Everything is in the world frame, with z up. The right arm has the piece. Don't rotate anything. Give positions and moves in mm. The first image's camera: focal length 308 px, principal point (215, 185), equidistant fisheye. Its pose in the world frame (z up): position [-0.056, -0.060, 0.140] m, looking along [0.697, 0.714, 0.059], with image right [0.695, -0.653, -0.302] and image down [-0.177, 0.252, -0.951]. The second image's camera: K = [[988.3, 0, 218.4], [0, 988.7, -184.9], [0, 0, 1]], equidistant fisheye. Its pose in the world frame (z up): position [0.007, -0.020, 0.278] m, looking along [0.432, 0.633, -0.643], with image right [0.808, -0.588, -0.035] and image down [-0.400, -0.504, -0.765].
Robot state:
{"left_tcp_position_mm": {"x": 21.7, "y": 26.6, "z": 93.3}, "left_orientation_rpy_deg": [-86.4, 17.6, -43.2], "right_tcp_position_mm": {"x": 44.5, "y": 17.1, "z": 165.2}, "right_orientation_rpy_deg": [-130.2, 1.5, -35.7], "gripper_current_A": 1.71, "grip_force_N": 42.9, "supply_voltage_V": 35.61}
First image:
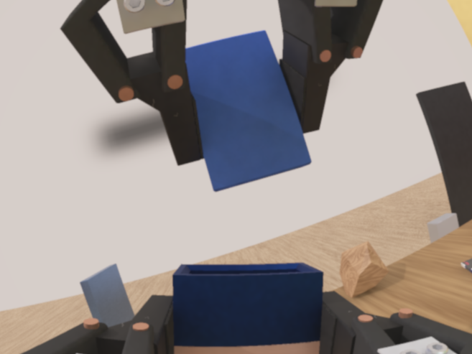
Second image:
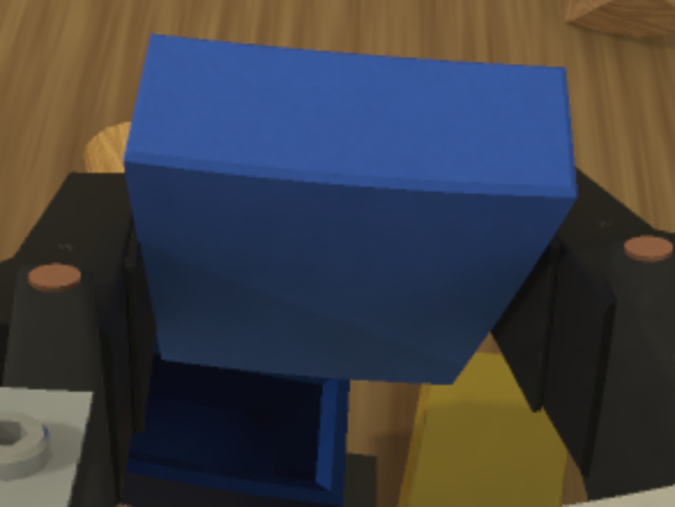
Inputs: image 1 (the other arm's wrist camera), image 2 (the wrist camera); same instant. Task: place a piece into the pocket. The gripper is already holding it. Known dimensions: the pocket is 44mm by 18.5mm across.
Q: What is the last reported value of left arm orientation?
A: [-86.4, 17.6, -43.2]

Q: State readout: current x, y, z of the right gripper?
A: {"x": 44.5, "y": 17.1, "z": 165.2}
